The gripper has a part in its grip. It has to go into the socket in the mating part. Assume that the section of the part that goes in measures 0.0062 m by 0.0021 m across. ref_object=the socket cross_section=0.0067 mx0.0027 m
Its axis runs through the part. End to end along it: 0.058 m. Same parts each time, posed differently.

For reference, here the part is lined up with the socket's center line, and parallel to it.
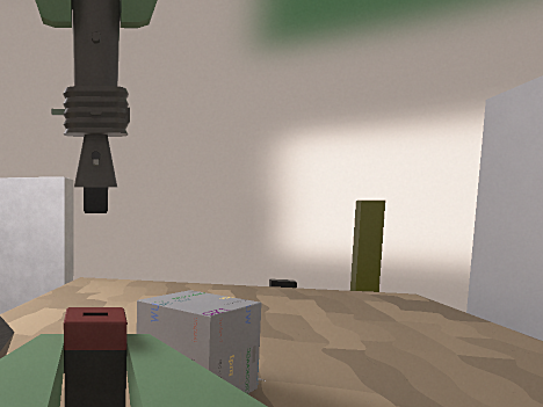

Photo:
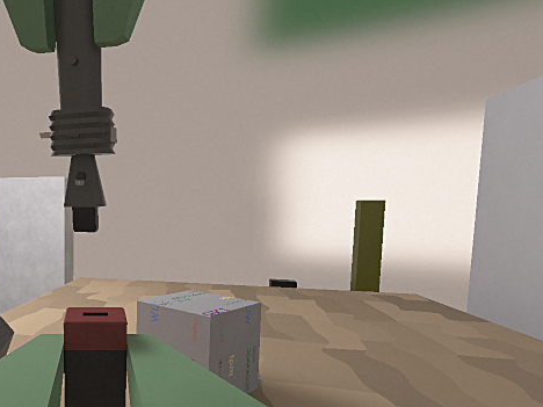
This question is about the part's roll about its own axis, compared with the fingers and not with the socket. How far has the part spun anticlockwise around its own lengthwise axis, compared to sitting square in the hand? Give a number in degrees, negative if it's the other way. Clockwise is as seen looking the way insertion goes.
0
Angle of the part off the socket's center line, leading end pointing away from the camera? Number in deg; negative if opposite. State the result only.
0
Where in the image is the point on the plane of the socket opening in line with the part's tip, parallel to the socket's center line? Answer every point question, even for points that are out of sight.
(86, 314)
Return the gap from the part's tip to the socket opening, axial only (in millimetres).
22.2 mm

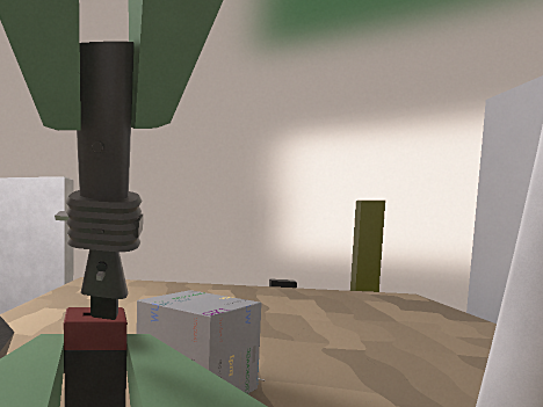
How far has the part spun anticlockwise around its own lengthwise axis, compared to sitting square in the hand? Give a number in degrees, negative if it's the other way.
-23
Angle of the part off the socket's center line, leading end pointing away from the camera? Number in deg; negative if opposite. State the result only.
+12
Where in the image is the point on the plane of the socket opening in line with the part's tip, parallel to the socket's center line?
(104, 330)
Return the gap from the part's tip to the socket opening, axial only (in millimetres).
3.4 mm
